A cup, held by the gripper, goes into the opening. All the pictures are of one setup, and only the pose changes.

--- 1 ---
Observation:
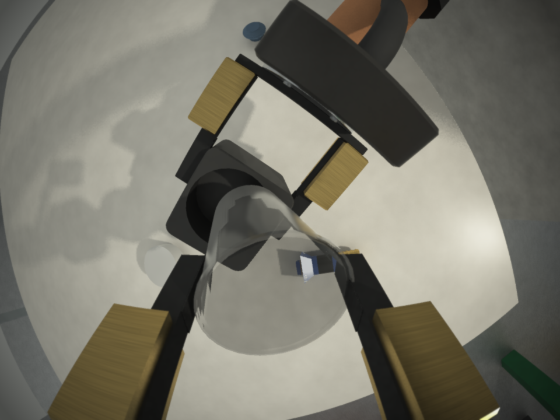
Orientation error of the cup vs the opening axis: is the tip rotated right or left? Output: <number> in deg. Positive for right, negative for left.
-8.1
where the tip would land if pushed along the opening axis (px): x=249, y=215
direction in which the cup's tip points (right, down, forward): [-0.22, -0.35, 0.91]
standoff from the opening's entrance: 6.5 mm

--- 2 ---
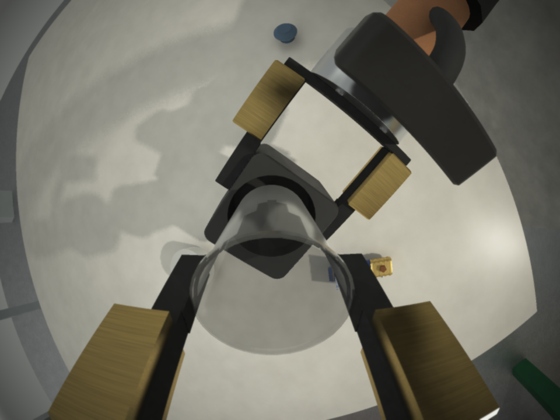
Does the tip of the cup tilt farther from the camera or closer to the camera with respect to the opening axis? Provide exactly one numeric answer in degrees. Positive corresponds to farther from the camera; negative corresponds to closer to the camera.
0.0
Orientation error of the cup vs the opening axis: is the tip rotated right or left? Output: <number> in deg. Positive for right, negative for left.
0.0
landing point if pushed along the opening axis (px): x=271, y=218
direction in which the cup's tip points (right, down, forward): [-0.02, -0.36, 0.93]
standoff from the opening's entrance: 0.2 mm

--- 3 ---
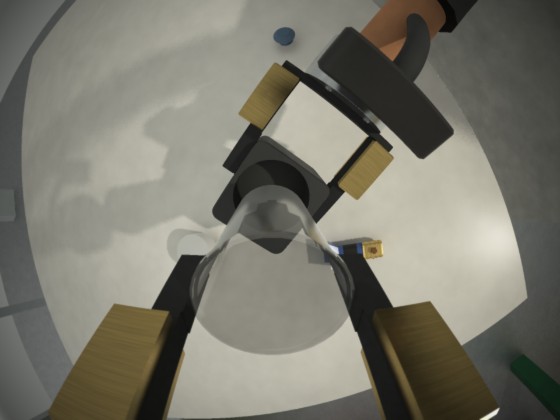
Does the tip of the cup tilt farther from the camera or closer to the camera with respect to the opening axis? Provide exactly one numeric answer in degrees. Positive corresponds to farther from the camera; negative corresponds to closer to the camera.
0.0
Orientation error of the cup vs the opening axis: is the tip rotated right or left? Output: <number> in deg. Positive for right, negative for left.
0.0
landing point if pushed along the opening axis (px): x=271, y=204
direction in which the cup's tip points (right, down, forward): [-0.02, -0.36, 0.93]
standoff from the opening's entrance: 28.5 mm

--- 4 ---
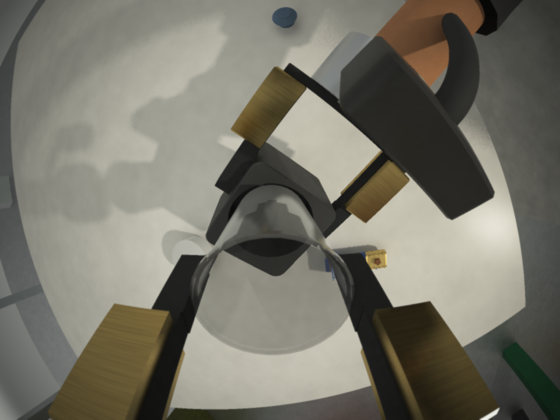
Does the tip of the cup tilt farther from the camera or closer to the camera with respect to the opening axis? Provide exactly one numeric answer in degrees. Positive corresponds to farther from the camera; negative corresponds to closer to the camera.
6.9
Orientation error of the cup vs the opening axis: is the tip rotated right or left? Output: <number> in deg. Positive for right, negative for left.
0.4
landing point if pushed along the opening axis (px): x=271, y=216
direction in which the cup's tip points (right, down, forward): [-0.02, -0.36, 0.93]
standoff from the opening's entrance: 2.9 mm
